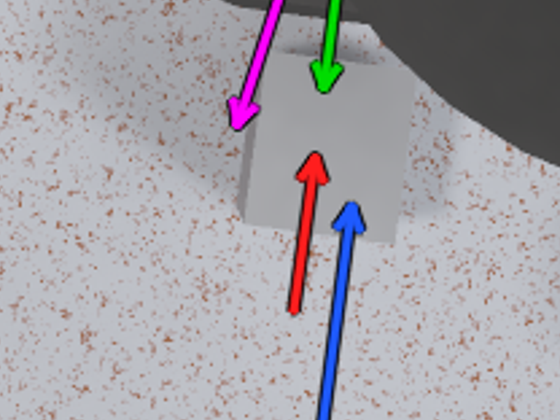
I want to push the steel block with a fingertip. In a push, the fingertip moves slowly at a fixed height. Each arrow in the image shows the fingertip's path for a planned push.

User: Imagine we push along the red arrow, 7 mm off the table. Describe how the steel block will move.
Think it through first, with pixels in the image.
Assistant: The push goes from [293, 310] to [315, 157].
In the image, it goes mostly up.
The center of mass is at [321, 142]. Projected to the push's height, it's at [317, 140].
The push's line passes through the center of mass.
Pushing up, through the center of mass, slides it with almost no turn.
Answer: It slides along with almost no turn.
